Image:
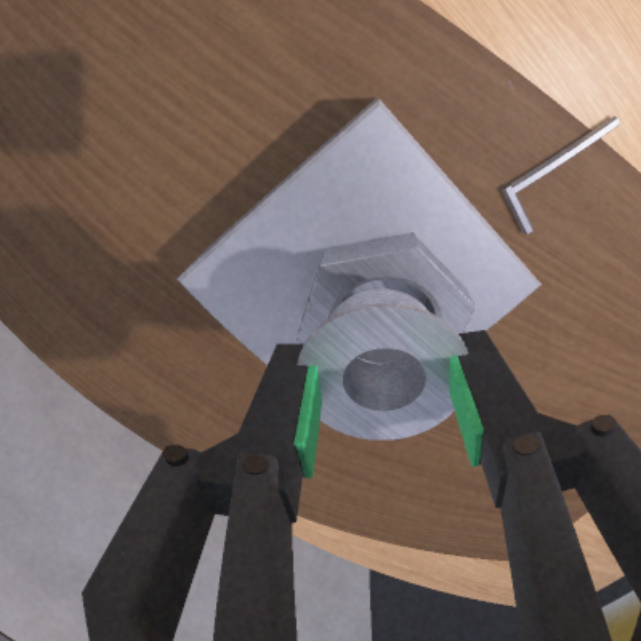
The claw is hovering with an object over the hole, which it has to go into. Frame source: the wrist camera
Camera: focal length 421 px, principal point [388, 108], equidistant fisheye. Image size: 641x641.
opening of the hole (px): [385, 326]
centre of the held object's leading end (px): [381, 336]
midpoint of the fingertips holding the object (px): [382, 358]
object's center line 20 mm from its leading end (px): [384, 375]
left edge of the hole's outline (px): [334, 329]
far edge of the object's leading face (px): [384, 378]
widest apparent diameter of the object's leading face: 109 px
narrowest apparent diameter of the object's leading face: 89 px
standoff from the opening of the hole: 15.7 mm
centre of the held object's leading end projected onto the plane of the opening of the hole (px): [379, 310]
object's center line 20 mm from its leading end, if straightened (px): [384, 378]
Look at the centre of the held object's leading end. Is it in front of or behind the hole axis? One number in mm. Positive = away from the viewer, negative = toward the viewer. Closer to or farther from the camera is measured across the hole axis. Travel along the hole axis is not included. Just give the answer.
-6.6
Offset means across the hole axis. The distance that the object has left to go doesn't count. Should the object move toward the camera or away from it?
away
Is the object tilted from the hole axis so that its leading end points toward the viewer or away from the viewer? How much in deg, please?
away, 2.9°
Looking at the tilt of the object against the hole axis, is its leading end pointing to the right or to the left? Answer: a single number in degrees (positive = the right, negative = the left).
0.0
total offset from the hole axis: 6.8 mm
